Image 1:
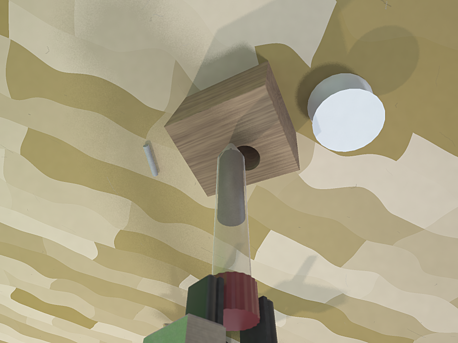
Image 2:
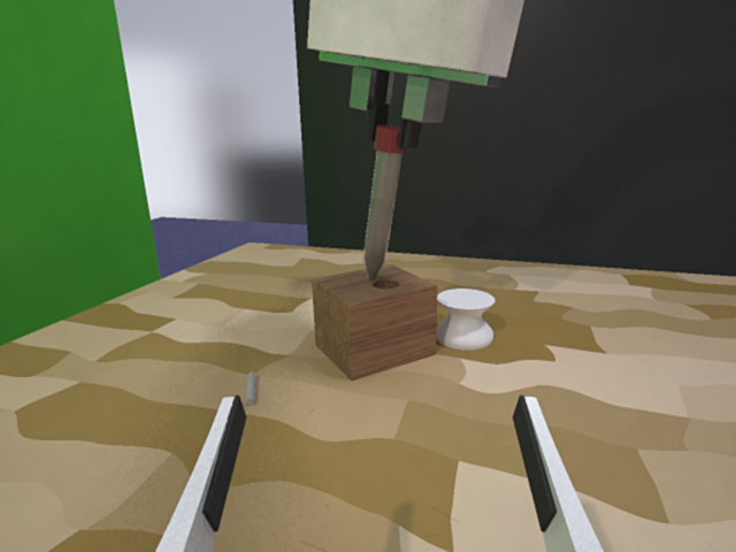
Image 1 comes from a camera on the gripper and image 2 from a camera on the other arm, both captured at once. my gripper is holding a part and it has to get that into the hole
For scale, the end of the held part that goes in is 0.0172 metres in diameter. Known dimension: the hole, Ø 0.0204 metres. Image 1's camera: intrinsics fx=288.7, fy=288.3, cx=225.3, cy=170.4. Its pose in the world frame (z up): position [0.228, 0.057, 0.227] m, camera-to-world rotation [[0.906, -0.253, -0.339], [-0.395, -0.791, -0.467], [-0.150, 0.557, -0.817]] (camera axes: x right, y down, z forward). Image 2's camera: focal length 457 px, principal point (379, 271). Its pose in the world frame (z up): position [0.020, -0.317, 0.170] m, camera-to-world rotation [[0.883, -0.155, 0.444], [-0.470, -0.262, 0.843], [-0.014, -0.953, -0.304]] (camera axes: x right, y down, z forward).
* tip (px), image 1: (230, 145)
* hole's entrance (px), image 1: (245, 158)
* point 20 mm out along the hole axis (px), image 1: (242, 174)
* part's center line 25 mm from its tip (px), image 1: (231, 170)
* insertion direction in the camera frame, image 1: [0.15, -0.56, 0.82]
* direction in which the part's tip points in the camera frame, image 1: [0.01, -0.66, 0.75]
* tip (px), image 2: (371, 280)
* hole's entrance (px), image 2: (385, 284)
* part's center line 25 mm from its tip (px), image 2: (375, 249)
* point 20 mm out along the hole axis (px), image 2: (385, 258)
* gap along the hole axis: 0.6 mm
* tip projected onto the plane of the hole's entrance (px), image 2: (371, 280)
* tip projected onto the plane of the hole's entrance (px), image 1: (231, 145)
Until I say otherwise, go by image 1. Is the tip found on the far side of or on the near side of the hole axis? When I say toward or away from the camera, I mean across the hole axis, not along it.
near side
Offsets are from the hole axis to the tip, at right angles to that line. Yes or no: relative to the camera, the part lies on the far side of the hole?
No
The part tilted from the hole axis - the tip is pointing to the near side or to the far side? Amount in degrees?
6° to the near side
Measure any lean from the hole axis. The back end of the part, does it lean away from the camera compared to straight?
Yes
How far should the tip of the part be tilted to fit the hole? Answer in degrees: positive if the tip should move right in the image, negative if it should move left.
+9°
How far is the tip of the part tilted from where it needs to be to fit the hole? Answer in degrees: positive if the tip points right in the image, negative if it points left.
-9°
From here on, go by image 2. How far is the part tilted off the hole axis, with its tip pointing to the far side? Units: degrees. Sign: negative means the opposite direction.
7
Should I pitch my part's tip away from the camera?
No.
